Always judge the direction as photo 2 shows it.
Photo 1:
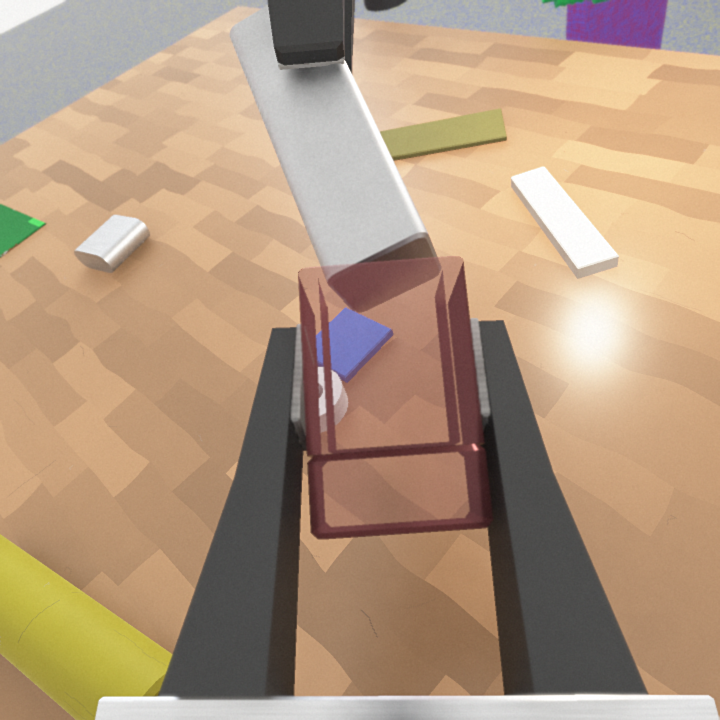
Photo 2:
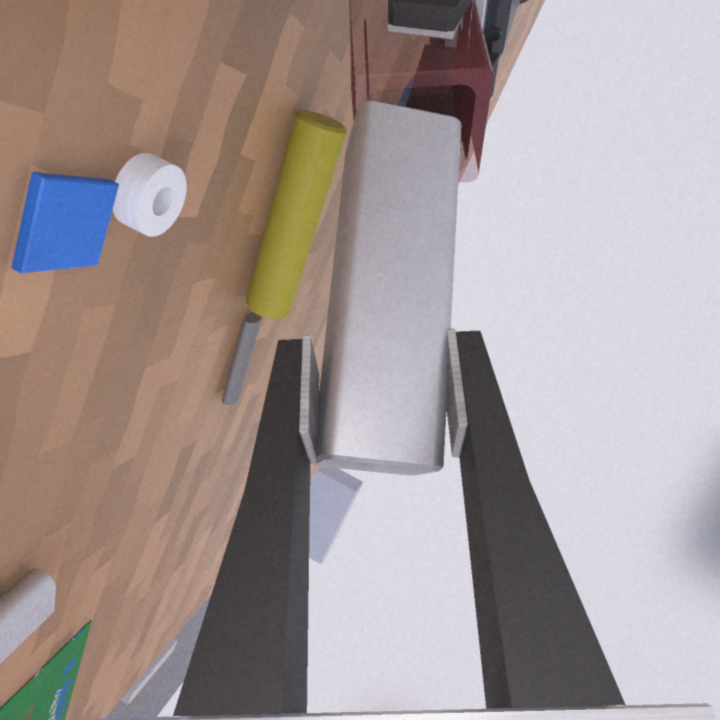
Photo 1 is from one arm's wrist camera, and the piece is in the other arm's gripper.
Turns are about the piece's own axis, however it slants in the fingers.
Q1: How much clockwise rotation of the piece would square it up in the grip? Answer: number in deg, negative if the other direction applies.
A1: -13
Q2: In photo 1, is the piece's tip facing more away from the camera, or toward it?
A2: Toward
